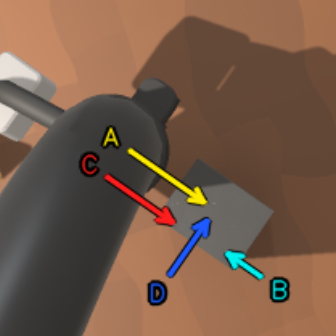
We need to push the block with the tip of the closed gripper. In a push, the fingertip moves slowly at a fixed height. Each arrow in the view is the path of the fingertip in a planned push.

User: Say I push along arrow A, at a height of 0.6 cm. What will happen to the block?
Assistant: It slides along with almost no turn.
